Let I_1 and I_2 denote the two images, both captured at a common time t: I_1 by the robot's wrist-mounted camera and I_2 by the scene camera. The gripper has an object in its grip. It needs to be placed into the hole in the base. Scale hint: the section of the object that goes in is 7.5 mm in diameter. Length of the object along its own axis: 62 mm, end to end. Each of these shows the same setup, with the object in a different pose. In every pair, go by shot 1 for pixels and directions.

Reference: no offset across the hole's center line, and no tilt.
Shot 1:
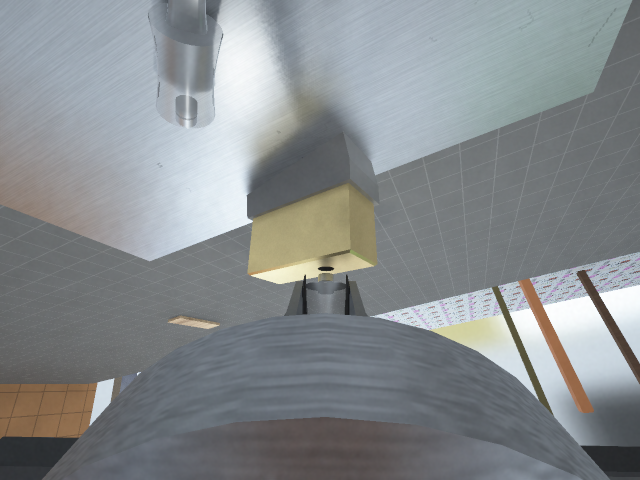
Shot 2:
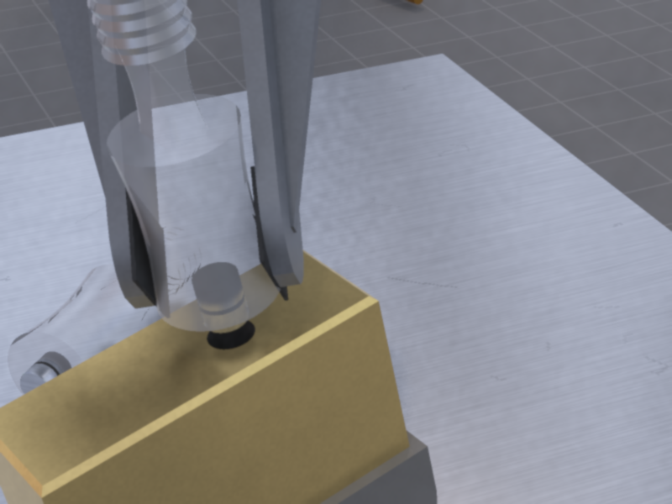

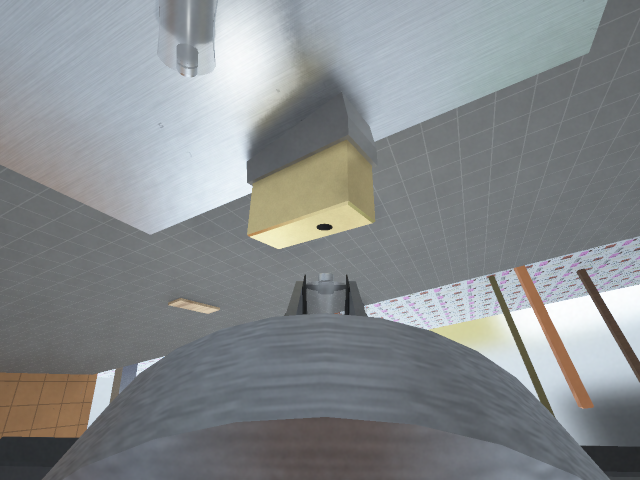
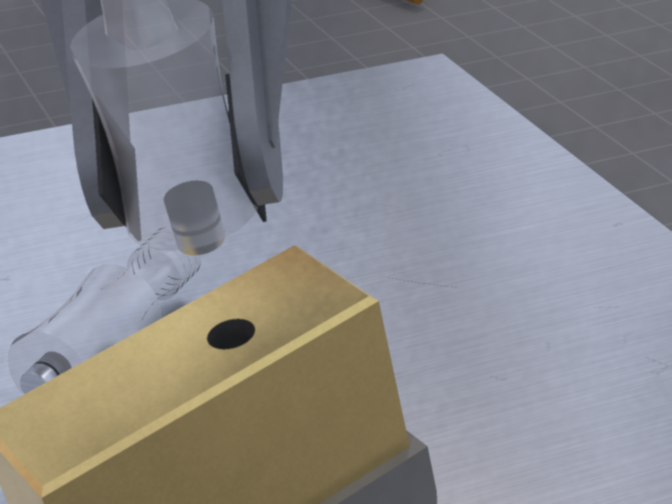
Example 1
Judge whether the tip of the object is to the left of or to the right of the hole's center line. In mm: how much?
1 mm right

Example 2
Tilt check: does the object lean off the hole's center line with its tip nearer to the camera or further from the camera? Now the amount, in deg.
0.3° further

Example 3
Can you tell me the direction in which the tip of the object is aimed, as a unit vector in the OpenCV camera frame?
[0.02, -0.92, 0.39]

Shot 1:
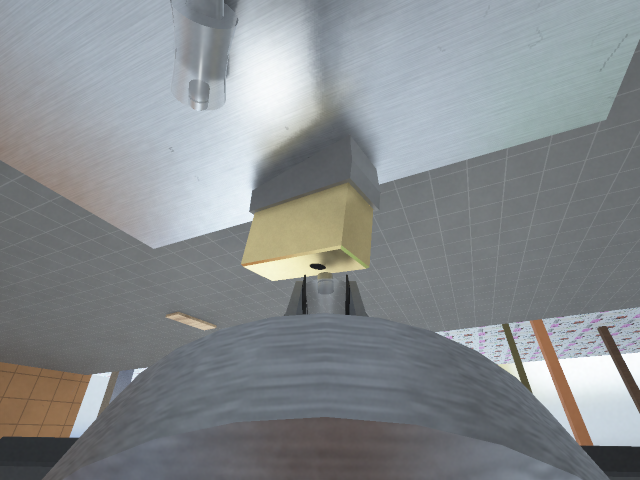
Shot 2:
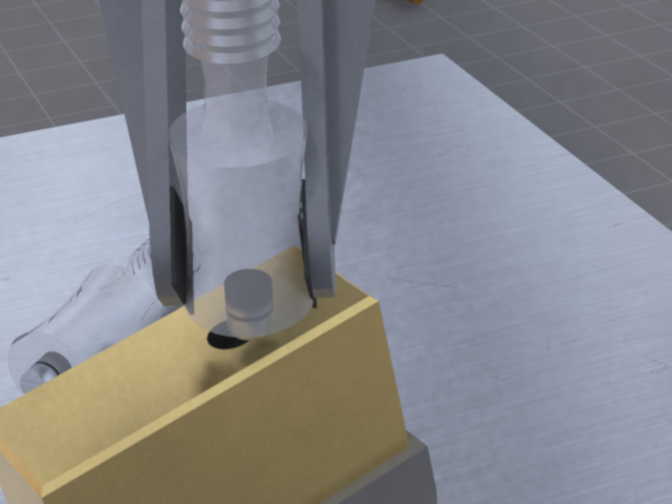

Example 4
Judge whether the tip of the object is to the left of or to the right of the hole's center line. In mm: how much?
4 mm right

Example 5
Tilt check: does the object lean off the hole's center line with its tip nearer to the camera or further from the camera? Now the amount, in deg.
0.9° further

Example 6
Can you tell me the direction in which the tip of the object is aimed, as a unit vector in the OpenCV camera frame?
[-0.03, -0.89, 0.46]

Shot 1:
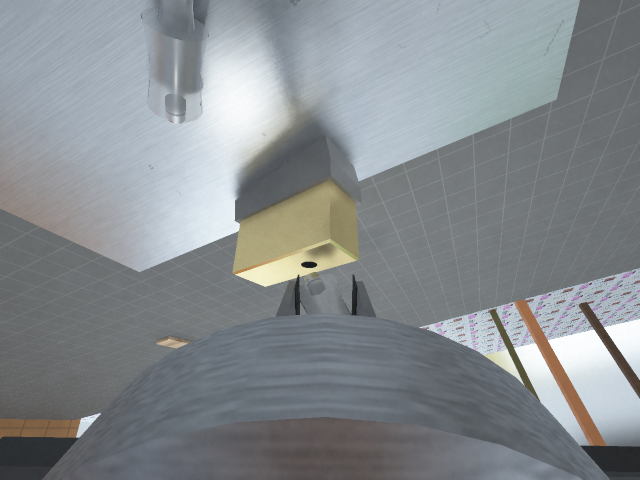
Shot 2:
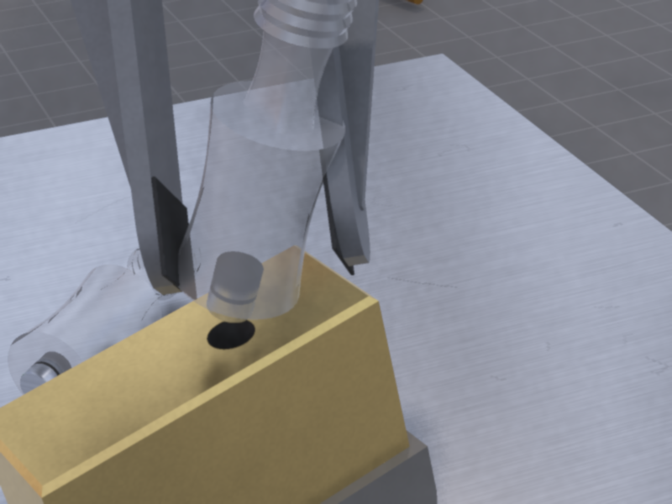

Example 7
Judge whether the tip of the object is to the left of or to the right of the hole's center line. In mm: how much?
1 mm right

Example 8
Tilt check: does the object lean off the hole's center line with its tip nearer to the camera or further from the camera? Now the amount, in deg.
4.0° further

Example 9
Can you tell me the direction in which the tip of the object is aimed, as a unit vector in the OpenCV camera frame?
[-0.41, -0.78, 0.48]

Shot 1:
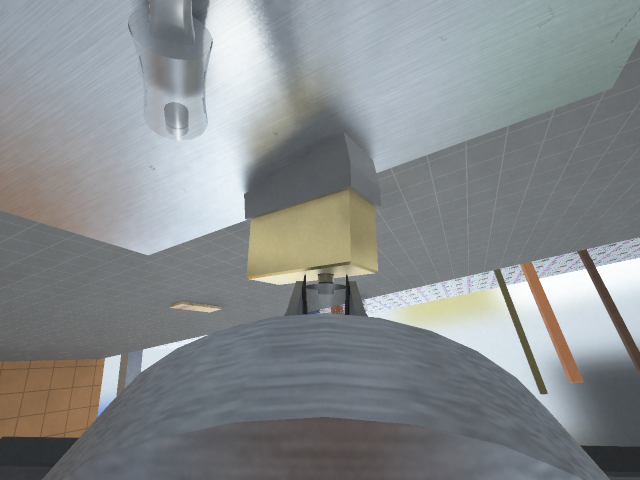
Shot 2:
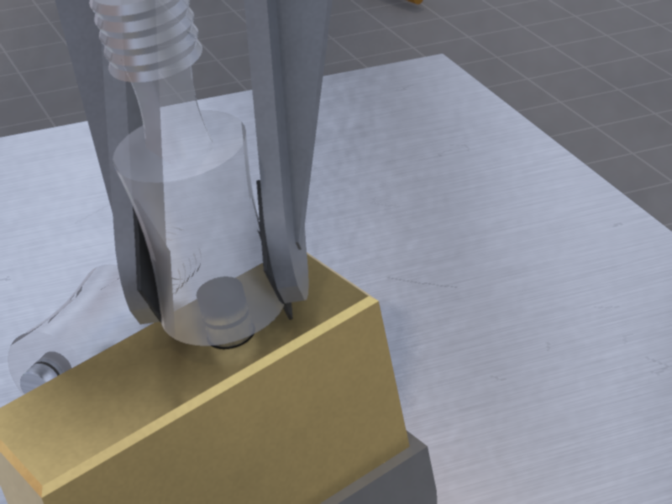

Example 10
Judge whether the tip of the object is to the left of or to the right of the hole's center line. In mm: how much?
0 mm

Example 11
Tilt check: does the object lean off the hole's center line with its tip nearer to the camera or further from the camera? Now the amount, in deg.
0.3° further

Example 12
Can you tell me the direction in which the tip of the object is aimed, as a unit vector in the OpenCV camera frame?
[0.01, -0.95, 0.30]

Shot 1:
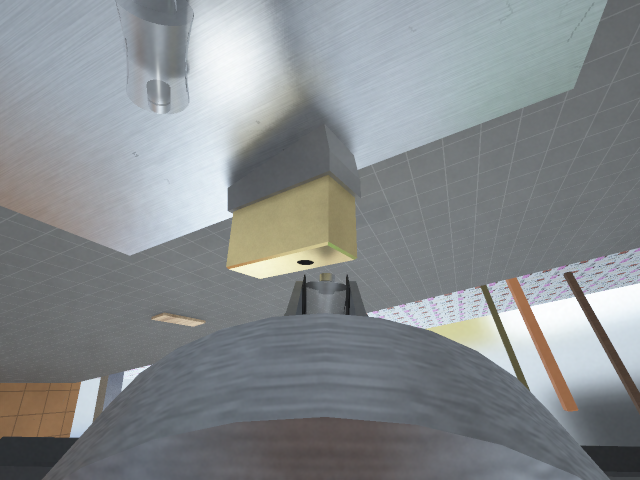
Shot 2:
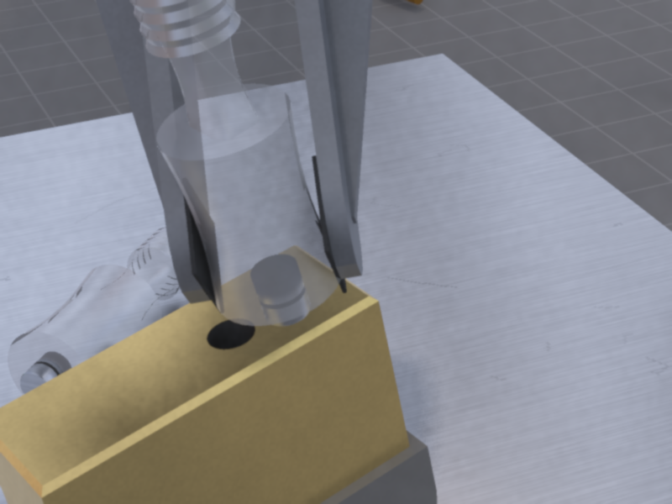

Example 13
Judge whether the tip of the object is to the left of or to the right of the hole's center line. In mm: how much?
11 mm right

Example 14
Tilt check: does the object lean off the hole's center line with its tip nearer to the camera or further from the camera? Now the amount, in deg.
0.1° nearer

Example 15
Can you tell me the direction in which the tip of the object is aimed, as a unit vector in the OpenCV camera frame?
[0.08, -0.92, 0.38]
